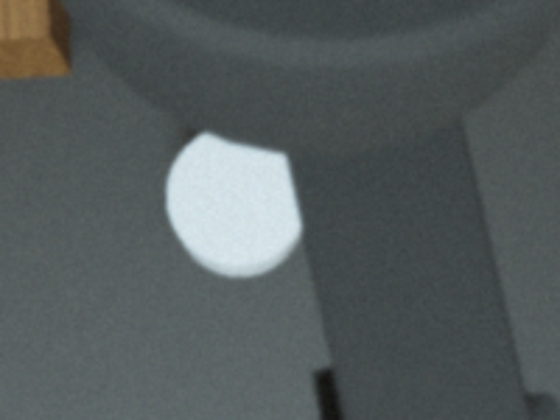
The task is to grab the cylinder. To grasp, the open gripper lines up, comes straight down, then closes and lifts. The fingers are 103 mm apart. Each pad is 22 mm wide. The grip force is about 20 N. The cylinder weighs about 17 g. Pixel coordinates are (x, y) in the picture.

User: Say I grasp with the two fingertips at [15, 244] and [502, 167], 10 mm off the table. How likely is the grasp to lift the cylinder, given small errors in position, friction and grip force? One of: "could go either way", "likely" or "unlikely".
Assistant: likely
